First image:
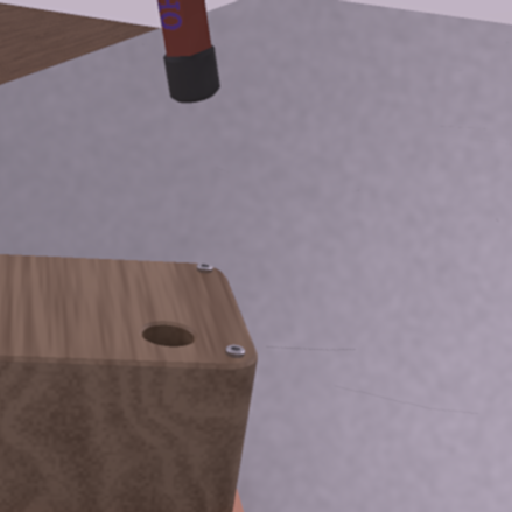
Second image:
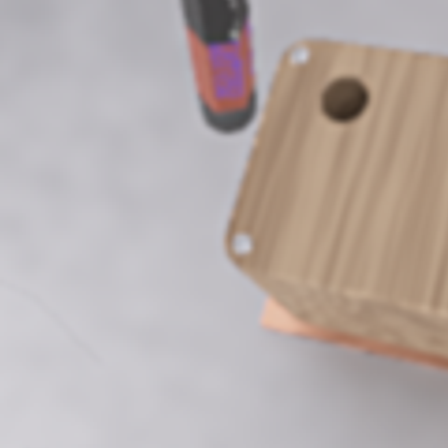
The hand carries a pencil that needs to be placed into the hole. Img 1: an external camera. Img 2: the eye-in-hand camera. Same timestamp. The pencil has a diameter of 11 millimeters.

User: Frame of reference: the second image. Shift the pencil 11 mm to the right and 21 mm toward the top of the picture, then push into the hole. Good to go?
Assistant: No. Tilt the pencil's back end 16.8° to the left, pivoting on its leading end. Then make that move, and push it straight in.
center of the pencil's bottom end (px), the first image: [195, 95]
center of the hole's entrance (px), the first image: [168, 333]
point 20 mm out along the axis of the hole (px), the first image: [178, 247]
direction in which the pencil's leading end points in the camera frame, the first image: [0.20, 0.79, 0.58]
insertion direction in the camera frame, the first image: [-0.07, 0.86, 0.51]
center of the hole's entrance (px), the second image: [343, 97]
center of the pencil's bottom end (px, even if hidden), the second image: [229, 109]
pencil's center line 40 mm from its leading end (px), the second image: [216, 8]
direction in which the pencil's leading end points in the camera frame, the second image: [0.03, 0.51, 0.86]
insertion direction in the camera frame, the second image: [0.32, 0.49, 0.81]
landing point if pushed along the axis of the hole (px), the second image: [299, 192]
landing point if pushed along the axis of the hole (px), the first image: [173, 290]

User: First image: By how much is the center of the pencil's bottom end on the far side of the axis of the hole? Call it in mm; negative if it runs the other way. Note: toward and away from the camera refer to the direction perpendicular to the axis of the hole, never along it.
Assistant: +24

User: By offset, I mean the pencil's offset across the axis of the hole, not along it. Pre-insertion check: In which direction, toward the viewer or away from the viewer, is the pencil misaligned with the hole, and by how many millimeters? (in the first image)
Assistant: Away from the viewer, 24 mm
